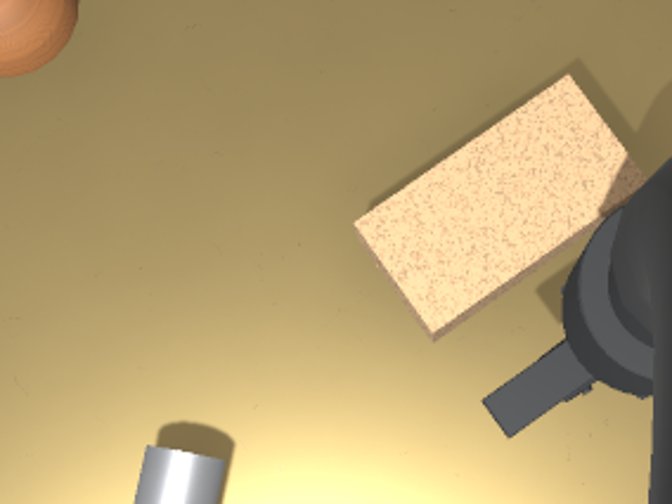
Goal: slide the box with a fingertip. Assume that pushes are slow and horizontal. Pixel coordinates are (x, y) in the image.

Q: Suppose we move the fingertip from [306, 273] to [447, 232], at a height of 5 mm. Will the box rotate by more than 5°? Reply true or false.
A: false

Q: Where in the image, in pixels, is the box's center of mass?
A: [499, 211]

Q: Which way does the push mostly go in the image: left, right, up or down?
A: right
